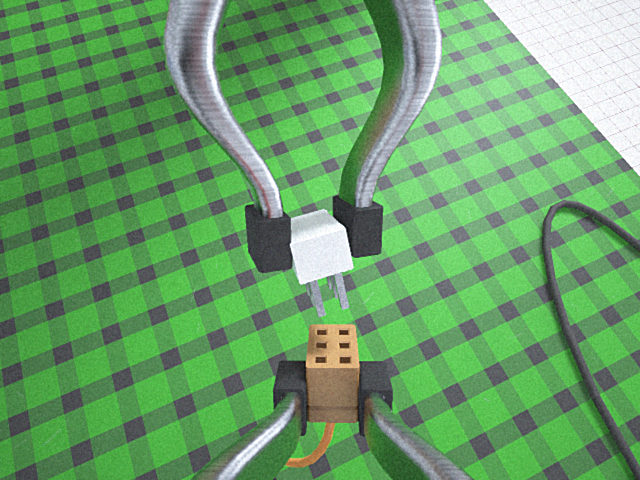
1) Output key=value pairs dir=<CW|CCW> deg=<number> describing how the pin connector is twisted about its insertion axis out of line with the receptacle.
dir=CCW deg=15

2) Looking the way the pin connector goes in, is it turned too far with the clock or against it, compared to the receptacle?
Against it

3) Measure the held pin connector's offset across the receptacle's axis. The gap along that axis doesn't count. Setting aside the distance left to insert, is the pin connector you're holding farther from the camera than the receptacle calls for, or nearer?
Farther

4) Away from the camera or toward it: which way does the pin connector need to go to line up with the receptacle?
toward

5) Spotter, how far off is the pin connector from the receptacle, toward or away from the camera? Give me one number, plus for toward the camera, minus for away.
-4.5 mm

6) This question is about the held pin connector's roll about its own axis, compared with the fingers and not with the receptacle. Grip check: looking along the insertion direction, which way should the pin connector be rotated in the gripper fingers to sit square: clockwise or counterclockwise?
Counterclockwise

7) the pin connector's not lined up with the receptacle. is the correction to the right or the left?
to the right

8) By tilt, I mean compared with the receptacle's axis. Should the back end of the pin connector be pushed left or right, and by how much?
Right, 12°

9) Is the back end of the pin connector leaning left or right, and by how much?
Left, 12°

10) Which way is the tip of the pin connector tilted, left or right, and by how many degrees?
Right, 12 degrees
